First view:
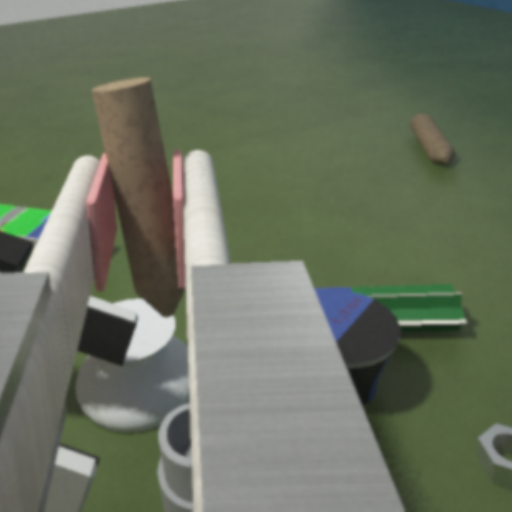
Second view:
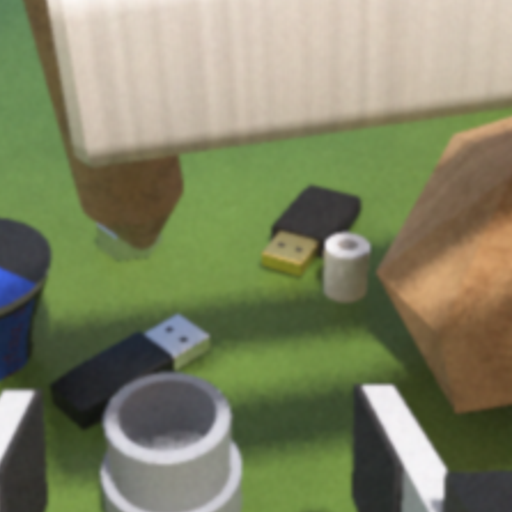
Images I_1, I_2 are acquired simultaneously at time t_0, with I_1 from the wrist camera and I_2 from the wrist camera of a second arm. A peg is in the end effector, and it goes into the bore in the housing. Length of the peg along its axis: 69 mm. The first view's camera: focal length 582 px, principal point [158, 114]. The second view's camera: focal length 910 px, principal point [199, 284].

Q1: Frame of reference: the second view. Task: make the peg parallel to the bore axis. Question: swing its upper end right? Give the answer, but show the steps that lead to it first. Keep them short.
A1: Tip at [143, 241]
10 mm back along its center line: [131, 191]
If it were straight, that would be at [138, 187]
The difference has a component of 7.2 px left
At about 6.56 px/mm, that's 7.2 / 6.56 = 1.1 mm
Its upper end leans asin(1.1 / 10) = 6° that way, so its tip points right
So: Yes
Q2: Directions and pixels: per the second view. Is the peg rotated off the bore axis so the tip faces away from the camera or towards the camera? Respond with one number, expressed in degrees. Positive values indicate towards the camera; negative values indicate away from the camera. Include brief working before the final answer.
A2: Tip at [143, 241]
10 mm back along its center line: [131, 191]
If it were straight, that would be at [138, 187]
The difference has a component of 2.3 px towards the camera
At about 3.38 px/mm, that's 2.3 / 3.38 = 0.7 mm
Its upper end leans asin(0.7 / 10) = 4° that way, so its tip points away from the camera
So: -4
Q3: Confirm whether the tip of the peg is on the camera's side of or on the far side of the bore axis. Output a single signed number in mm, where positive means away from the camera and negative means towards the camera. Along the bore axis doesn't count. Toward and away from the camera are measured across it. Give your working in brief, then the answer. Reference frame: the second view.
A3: The second view: tip at [143, 241], bore at [167, 414]
The first view: tip at [167, 313], bore at [196, 431]
Let g be the gap along the axis, d the offset away from the second view's camera, and s the offset to the right in the second view
s ≈ -1.6 mm
In the second view it looks 27.5 mm out along the axis: 0.71 g + 0.71 d = 27.5
In the first view it looks -3.5 mm across the axis (right is positive): 0.99 d - 0.13 s = -3.5
Solving: g = 42.5 mm, d = -3.7 mm
So: -3.7
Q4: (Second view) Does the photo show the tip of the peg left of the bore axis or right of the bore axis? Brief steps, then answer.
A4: Tip at [143, 241], bore at [167, 414]
Gap along the axis ≈ 42.7 mm
Pushed straight in, it lands at [159, 429]
Its miss has a component of 8.6 px left
Scale that way ≈ 5.28 px/mm
Offset = 8.6 / 5.28 = 1.6 mm
So: Left
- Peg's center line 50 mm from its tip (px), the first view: [134, 150]
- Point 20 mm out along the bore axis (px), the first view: [189, 379]
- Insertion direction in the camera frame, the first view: [0.13, 0.94, 0.31]
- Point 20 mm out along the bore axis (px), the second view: [160, 334]
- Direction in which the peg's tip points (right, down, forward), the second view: [0.14, 0.74, 0.66]
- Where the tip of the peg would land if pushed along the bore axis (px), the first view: [184, 427]
